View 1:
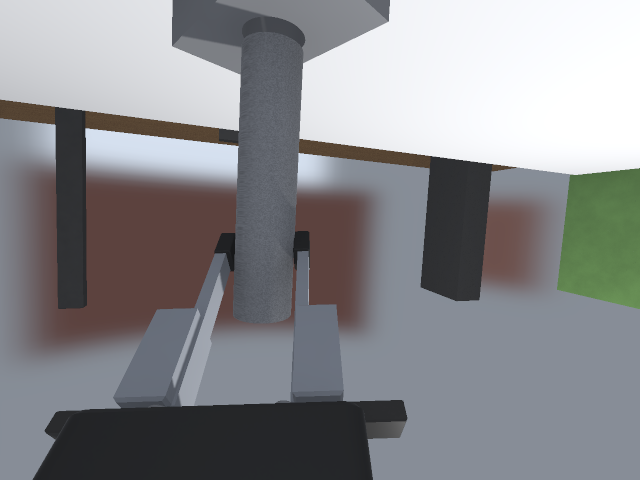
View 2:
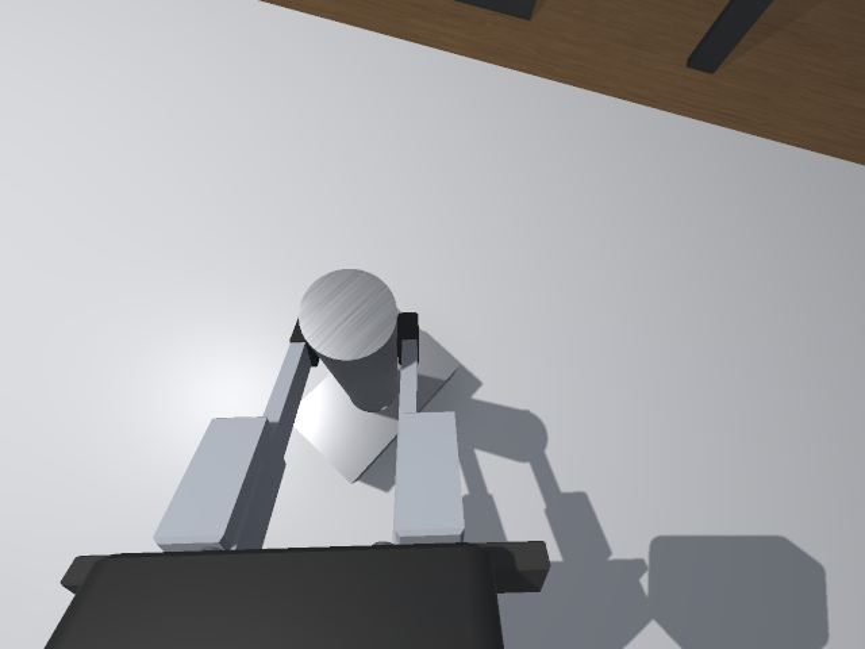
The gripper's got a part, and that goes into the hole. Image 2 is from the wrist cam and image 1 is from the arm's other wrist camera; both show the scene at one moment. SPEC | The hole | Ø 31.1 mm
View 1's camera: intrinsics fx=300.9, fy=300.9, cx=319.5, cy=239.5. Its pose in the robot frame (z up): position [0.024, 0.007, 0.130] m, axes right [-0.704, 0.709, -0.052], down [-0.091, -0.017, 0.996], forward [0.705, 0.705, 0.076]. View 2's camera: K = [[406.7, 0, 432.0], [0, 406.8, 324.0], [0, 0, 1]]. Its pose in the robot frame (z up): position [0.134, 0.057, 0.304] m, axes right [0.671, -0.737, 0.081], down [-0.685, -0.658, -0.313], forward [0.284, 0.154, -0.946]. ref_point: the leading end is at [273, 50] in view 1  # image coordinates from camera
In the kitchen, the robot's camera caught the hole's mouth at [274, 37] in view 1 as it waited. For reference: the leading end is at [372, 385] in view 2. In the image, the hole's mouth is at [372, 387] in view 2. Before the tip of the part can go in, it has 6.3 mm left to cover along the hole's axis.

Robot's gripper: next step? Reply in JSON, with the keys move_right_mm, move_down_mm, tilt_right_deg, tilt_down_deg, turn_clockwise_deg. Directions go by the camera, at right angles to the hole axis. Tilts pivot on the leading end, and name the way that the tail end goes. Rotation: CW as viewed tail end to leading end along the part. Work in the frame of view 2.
{"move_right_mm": -0.2, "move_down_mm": 0.1, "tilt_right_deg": 0, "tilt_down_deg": 0, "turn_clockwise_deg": 0}
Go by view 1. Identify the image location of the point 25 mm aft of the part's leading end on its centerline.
[270, 102]
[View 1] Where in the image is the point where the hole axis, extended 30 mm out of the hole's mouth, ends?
[271, 99]
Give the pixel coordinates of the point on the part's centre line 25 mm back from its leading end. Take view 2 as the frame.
[370, 378]
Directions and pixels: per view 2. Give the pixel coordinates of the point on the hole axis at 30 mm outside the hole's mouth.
[369, 378]
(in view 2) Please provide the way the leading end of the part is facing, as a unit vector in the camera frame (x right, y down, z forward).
[-0.08, 0.31, 0.95]
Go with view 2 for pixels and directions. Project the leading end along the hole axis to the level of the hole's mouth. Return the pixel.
[373, 387]
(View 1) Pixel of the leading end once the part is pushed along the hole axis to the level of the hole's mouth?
[273, 37]
